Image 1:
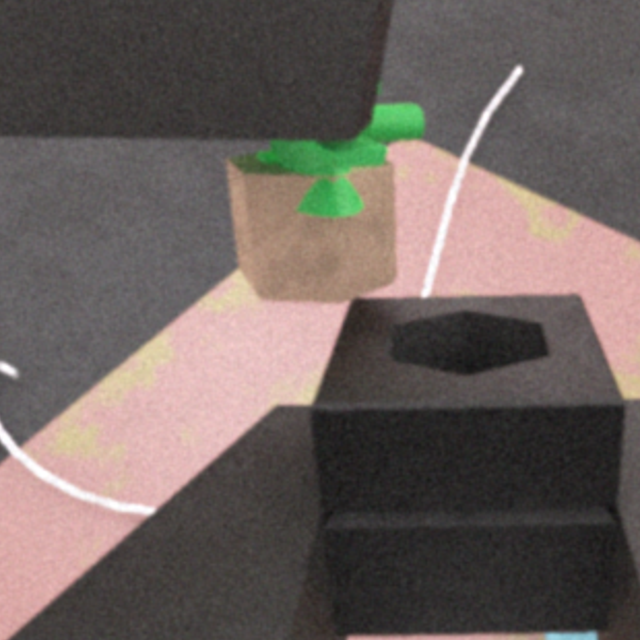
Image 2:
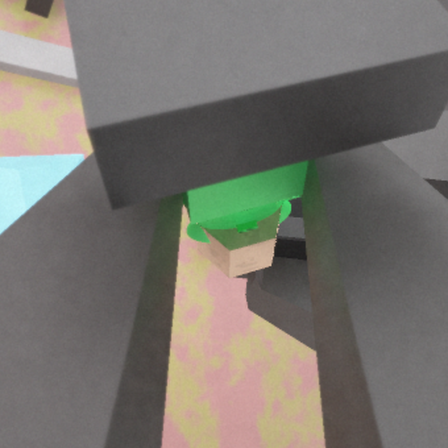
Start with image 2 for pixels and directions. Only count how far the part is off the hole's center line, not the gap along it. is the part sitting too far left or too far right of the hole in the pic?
too far left
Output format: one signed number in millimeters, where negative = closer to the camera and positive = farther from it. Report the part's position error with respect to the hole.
-15
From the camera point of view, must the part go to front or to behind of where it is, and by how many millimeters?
To behind, 15 mm
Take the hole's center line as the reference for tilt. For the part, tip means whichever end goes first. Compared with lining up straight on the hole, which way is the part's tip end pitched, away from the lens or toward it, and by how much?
Toward the lens, 2°
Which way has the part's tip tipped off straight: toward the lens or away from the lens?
Toward the lens, by 2°.
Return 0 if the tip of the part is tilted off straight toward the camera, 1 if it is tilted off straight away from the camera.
0
